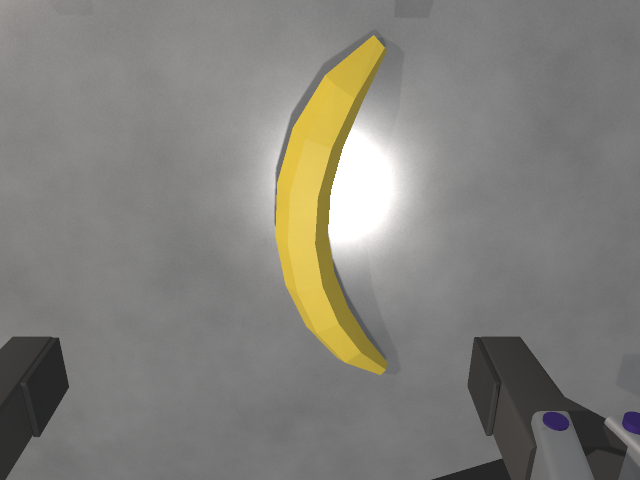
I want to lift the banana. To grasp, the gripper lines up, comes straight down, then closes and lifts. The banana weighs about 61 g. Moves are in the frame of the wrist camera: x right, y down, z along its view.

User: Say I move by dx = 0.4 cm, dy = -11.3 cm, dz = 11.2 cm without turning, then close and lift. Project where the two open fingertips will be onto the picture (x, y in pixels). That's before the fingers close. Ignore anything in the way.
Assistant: (188, 46) and (413, 48)

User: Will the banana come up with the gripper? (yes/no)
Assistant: no
